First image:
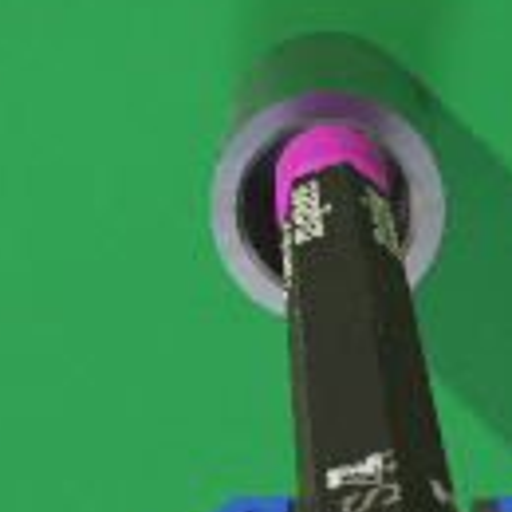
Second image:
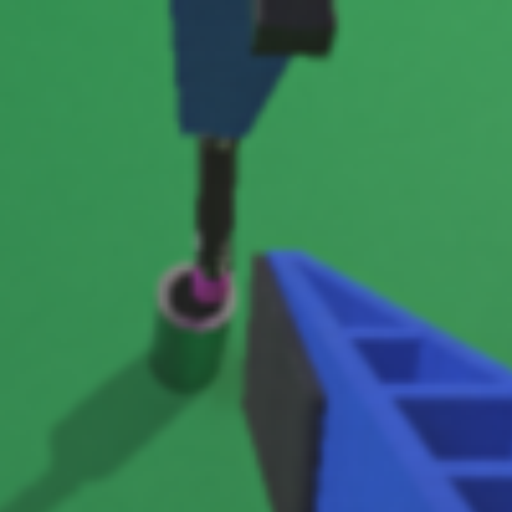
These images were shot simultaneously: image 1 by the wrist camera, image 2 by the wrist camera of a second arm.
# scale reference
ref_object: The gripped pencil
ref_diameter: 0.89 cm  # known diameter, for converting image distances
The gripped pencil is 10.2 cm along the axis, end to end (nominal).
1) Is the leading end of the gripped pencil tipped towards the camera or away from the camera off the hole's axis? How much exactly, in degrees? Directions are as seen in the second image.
3 degrees away

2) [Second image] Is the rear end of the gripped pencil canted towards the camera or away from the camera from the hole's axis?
towards

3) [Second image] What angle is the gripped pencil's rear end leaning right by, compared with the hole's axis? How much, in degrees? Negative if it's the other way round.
-5
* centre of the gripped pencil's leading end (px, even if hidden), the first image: x=329, y=176
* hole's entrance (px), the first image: x=327, y=210
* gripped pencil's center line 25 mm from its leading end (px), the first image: x=343, y=279
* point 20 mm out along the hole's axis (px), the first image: x=327, y=270
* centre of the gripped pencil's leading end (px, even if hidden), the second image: x=212, y=289
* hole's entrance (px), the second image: x=196, y=295
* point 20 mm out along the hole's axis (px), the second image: x=204, y=250
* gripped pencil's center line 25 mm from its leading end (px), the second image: x=214, y=235
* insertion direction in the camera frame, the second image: [0.00, 0.50, 0.87]
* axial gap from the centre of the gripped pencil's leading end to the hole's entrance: 3.3 mm
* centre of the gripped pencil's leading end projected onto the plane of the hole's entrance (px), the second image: x=211, y=296
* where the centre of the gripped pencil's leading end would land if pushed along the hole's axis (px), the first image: x=329, y=167
